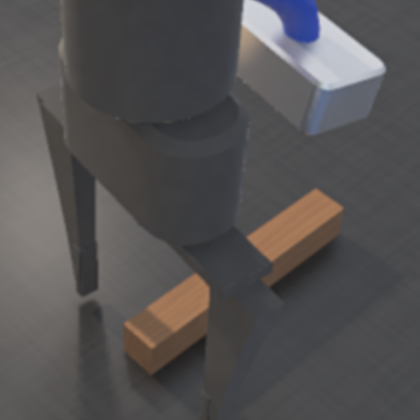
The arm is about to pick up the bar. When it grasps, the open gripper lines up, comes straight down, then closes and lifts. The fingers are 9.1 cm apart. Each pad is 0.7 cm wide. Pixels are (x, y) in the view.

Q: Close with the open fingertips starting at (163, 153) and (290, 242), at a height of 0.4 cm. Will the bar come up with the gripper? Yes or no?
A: No
